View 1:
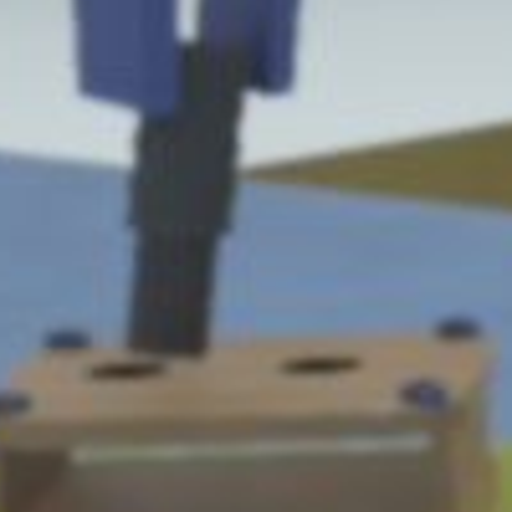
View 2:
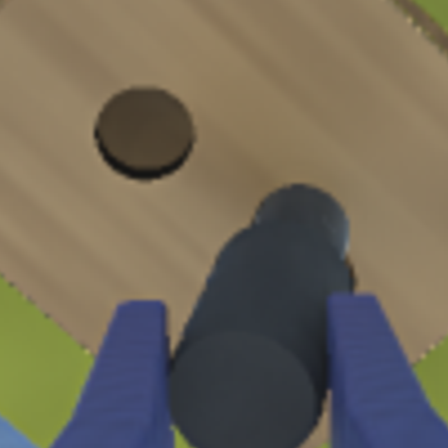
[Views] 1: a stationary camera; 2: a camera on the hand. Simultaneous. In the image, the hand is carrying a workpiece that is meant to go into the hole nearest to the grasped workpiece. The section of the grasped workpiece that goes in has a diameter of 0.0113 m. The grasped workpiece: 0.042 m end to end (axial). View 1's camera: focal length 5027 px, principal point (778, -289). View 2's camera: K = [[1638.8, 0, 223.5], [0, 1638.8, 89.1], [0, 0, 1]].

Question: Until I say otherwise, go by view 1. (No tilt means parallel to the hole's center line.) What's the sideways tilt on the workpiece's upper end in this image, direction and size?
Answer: Right, 8°

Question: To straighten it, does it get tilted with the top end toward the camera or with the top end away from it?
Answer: Top toward

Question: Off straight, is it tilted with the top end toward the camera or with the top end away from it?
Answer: Top away

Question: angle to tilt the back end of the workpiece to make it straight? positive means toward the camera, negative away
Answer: +6°

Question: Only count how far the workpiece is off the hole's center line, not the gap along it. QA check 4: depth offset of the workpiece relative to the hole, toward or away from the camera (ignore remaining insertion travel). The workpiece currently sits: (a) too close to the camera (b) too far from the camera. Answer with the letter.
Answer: a

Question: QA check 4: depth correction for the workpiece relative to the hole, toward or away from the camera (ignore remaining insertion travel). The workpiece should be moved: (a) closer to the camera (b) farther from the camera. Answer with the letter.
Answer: b

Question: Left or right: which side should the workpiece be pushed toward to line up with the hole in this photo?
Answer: left
